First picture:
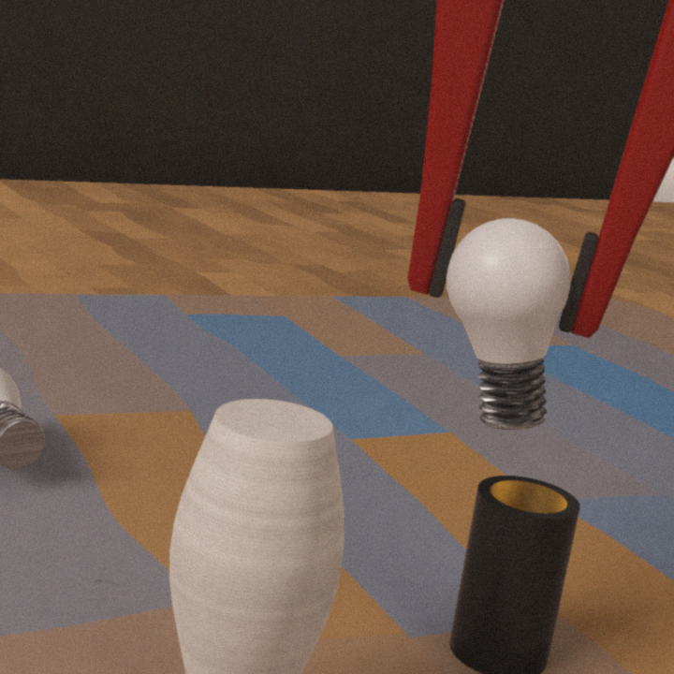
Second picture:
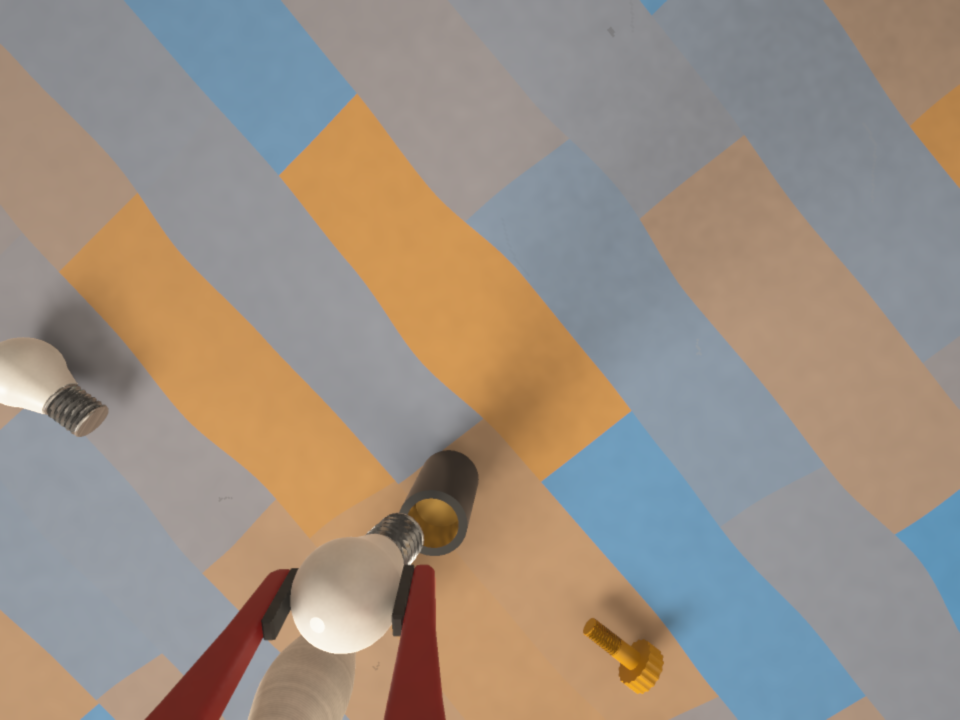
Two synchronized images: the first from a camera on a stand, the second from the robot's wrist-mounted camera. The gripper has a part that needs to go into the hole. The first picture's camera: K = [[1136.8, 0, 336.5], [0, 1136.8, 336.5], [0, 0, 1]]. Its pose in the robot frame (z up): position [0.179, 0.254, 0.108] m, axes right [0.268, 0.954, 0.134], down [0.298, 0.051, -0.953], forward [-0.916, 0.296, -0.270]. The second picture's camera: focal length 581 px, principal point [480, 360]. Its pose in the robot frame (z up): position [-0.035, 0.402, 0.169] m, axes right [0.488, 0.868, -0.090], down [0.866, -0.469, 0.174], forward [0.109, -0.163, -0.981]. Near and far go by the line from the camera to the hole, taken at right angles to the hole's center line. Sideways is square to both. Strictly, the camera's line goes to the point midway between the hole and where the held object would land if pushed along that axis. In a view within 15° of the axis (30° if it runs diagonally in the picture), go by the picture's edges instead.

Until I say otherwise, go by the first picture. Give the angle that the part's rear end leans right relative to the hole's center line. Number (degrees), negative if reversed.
-12
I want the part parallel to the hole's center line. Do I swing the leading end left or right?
Left
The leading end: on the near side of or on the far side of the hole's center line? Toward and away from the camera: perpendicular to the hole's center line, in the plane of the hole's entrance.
Far side
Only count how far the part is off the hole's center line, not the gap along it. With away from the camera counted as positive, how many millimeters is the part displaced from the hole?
2.9 mm
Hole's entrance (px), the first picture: [528, 496]
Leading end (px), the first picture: [513, 420]
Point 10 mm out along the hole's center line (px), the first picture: [538, 443]
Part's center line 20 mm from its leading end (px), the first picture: [509, 310]
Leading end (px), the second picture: [401, 535]
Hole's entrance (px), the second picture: [432, 523]
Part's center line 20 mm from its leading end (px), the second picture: [360, 579]
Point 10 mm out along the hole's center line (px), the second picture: [425, 542]
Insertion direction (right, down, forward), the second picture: [0.09, -0.17, 0.98]
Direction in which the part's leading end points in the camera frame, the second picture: [0.30, -0.17, 0.94]
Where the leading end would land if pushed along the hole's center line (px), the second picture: [412, 512]
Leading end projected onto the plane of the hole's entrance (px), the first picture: [501, 484]
